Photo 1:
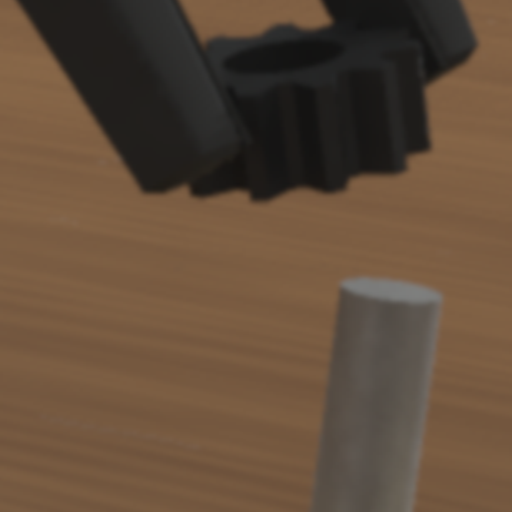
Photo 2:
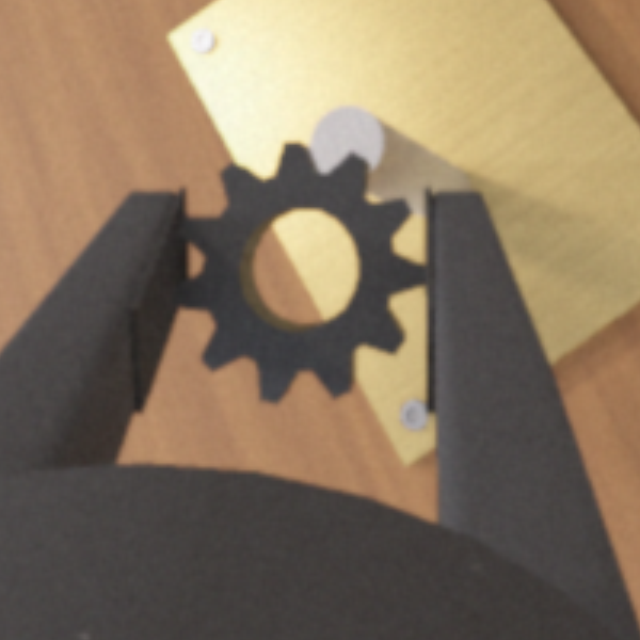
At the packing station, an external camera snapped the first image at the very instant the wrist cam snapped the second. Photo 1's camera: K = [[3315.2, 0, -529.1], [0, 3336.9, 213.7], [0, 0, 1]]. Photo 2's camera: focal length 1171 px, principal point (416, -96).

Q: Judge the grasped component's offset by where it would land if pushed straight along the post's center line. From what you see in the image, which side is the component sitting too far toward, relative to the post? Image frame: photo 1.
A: The left
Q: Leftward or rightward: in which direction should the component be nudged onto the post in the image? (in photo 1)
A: Rightward
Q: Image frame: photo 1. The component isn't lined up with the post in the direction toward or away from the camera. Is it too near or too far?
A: Too far
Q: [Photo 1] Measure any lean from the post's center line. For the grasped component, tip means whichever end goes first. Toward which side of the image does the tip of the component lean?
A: Right
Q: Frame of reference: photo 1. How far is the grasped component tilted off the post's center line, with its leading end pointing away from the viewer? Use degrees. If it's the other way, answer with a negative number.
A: 8
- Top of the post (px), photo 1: (391, 290)
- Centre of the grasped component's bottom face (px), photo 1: (296, 160)
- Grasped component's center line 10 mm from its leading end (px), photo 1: (284, 67)
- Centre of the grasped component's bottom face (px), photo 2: (307, 266)
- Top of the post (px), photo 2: (345, 143)
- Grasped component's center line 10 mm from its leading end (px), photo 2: (299, 268)
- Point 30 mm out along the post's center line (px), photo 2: (257, 98)
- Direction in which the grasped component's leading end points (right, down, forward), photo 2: [0.00, 0.27, 0.96]
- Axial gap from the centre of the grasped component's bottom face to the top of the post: 10.0 mm
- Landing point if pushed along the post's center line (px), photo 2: (335, 271)
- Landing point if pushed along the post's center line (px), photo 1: (284, 254)
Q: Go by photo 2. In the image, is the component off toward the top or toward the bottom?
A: Bottom
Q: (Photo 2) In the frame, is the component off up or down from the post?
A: down
